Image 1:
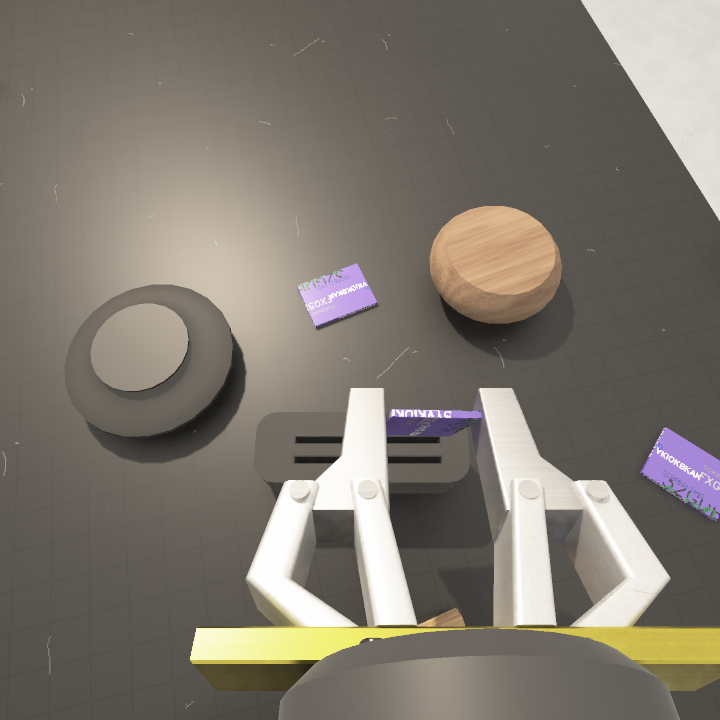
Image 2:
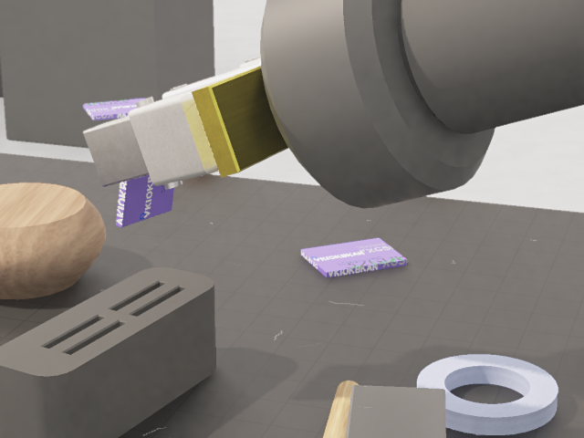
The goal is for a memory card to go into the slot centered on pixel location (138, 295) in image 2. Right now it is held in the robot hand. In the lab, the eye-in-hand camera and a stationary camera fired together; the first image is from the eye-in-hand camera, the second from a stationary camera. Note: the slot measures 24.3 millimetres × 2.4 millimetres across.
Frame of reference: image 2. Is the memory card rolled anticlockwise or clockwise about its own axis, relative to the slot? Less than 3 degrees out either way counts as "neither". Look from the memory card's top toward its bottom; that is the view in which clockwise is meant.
neither
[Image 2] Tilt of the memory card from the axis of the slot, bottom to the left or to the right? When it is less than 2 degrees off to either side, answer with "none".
left
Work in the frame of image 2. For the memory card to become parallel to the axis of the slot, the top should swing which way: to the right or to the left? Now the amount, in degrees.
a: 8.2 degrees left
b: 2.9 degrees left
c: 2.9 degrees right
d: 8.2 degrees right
a
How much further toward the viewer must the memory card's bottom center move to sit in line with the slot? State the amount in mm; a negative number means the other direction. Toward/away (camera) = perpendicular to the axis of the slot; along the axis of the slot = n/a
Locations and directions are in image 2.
-2.7
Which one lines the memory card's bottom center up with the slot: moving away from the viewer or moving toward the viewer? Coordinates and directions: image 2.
away
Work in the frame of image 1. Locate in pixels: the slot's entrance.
(407, 440)
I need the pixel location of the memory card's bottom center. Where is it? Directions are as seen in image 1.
(413, 432)
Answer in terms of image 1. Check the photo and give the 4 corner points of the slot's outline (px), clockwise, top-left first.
(374, 436), (440, 436), (440, 443), (374, 443)
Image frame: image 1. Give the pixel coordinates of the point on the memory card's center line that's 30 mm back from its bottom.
(435, 415)
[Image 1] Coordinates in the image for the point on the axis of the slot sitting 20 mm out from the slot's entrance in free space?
(412, 425)
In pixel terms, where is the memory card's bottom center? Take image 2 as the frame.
(144, 218)
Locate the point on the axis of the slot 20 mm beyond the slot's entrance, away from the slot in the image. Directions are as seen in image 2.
(135, 231)
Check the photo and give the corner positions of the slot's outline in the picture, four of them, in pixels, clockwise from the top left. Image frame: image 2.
(109, 308), (159, 280), (165, 282), (116, 310)
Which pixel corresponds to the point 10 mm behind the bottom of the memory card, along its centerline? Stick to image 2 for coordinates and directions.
(147, 185)
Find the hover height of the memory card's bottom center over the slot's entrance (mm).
24.9 mm
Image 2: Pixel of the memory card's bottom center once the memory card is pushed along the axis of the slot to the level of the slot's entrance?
(147, 298)
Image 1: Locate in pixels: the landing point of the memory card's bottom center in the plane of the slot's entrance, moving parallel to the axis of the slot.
(406, 450)
